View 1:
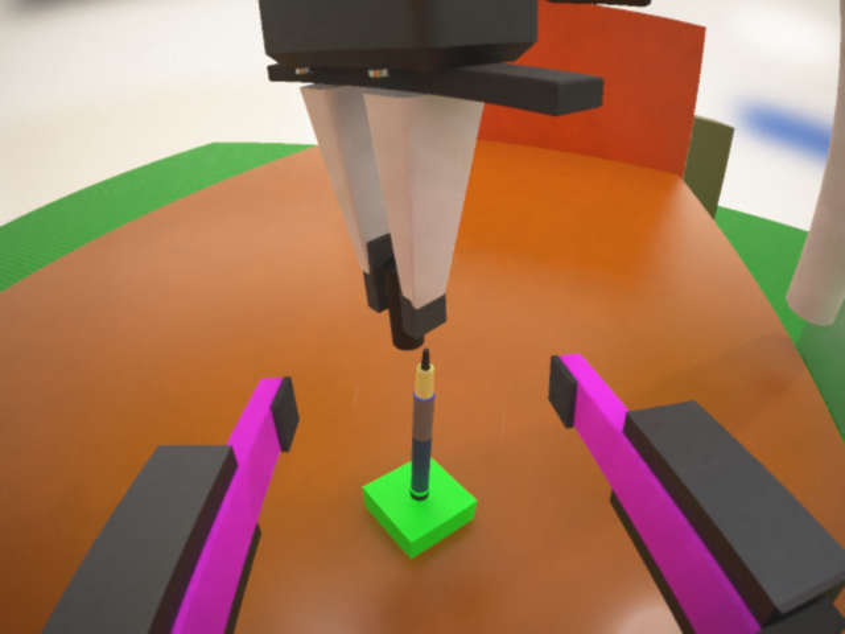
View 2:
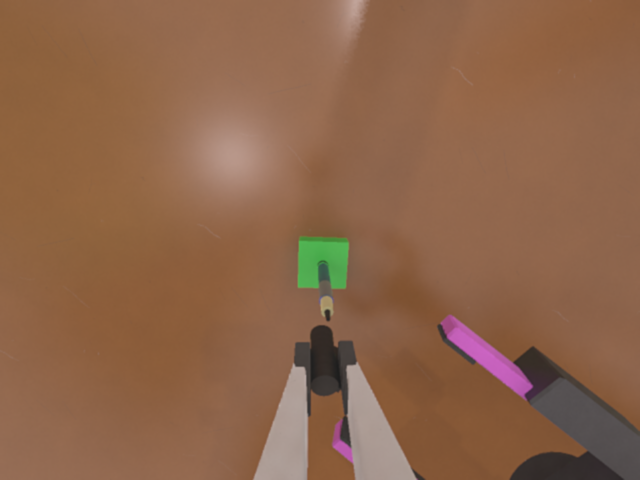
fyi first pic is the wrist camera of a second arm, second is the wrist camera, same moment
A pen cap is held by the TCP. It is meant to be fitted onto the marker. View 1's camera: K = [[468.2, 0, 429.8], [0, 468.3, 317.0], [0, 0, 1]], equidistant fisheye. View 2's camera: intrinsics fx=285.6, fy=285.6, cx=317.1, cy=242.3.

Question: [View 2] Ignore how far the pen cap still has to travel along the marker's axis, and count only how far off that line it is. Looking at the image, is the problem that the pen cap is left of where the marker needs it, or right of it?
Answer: It's left of it.
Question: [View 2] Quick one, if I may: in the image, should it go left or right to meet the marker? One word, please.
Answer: right
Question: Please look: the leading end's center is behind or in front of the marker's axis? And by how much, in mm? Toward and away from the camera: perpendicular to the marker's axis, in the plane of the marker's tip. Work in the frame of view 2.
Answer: behind, 4.9 mm
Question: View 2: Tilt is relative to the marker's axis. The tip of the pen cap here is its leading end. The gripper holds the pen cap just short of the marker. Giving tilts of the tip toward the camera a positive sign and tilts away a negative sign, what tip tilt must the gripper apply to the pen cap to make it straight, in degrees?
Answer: -7.8°
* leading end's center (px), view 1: (408, 340)
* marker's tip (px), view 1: (426, 349)
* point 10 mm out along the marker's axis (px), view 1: (427, 325)
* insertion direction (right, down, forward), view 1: [-0.04, 0.85, 0.52]
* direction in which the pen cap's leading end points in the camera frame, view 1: [0.05, 0.80, 0.60]
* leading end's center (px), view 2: (321, 333)
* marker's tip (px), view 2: (328, 319)
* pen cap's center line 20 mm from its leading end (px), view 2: (323, 365)
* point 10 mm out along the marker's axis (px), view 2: (329, 330)
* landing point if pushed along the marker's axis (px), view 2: (321, 329)
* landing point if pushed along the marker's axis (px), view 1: (408, 350)
